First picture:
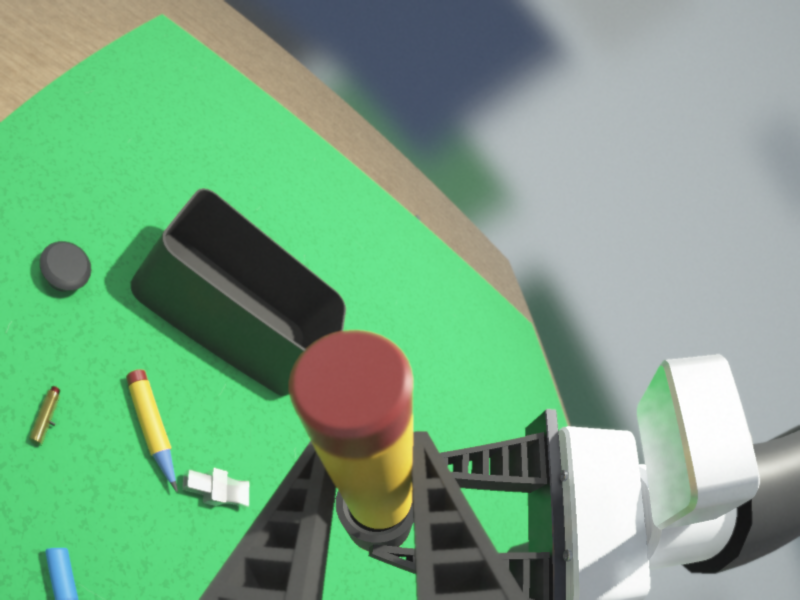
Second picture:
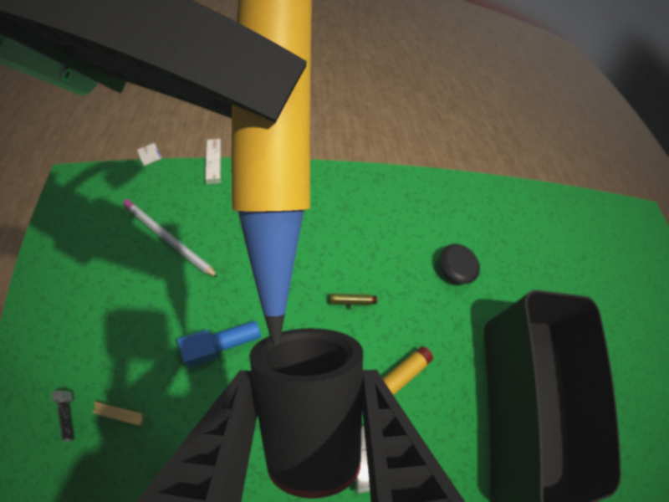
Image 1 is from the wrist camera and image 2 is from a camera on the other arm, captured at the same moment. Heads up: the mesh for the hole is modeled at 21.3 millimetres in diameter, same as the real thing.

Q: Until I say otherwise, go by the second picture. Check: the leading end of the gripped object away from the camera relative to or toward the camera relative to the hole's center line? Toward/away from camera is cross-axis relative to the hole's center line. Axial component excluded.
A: Toward
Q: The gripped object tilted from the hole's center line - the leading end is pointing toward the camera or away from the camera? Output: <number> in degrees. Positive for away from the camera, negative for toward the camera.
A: -2
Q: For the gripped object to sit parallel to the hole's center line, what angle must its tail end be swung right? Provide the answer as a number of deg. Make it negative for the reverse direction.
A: -2
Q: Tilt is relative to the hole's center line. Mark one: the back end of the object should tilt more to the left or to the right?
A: left
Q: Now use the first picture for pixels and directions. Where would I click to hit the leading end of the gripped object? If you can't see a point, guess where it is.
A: (385, 520)
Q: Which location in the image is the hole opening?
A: (376, 503)
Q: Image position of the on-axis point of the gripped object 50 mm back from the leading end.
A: (374, 480)
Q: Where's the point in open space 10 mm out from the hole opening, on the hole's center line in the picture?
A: (375, 497)
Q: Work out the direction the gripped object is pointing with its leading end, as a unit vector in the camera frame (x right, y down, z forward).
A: [0.02, 0.65, 0.76]
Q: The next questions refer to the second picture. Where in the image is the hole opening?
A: (306, 351)
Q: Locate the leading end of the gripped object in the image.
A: (275, 343)
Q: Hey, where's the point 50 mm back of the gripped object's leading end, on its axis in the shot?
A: (270, 132)
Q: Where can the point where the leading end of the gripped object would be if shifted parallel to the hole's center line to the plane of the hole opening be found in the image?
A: (277, 359)
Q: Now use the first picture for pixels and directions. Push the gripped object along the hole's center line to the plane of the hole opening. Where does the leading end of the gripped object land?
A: (385, 522)
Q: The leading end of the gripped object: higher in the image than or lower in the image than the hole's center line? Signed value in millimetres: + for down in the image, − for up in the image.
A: 7
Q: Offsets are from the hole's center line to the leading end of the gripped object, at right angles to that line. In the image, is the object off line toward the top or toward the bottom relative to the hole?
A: Toward the bottom
